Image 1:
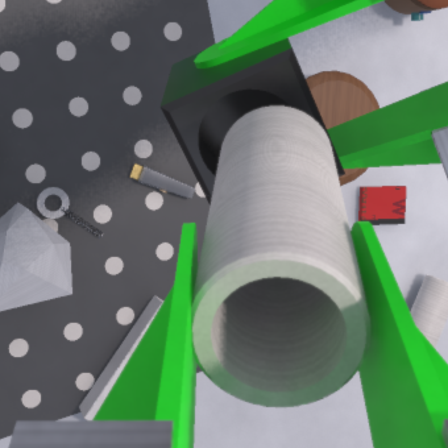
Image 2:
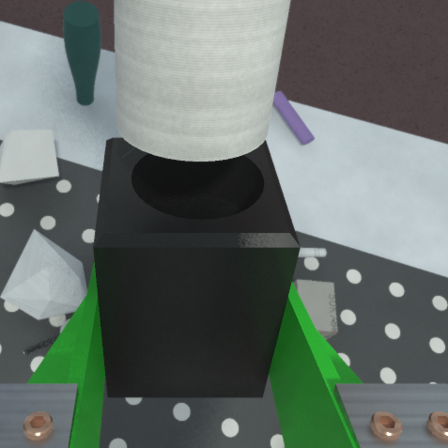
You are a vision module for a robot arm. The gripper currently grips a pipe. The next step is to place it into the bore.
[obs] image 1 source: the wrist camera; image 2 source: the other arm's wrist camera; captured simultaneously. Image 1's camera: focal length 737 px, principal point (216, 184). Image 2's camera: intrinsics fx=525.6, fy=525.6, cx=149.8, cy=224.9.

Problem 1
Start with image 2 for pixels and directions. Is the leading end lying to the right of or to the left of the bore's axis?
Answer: left

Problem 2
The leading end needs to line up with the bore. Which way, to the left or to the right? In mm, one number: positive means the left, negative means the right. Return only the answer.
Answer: -2

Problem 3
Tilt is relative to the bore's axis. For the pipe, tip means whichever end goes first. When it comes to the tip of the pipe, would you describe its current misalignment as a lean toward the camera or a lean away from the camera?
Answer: Toward

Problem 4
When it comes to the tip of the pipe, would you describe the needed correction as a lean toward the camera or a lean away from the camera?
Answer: Away

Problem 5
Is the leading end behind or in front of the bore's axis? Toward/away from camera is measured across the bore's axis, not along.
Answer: in front

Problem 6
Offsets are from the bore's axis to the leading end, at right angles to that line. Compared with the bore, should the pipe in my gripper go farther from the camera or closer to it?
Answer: It should go farther from the camera.
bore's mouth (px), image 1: (250, 140)
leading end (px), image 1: (276, 160)
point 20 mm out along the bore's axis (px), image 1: (252, 166)
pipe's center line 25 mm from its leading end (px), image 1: (276, 200)
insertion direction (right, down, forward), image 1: [0.01, -0.37, 0.93]
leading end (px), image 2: (191, 123)
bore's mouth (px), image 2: (197, 177)
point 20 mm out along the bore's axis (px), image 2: (203, 89)
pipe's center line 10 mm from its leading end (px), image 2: (195, 70)
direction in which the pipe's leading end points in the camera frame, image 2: [-0.02, 0.80, 0.60]
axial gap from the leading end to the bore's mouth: 16 mm
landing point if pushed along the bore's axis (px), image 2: (187, 192)
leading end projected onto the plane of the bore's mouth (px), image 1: (272, 139)

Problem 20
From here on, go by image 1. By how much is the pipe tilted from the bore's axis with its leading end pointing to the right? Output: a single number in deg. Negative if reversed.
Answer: 3.5

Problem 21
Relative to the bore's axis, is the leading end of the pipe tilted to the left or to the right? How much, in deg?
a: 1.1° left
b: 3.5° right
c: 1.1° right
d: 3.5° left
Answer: b
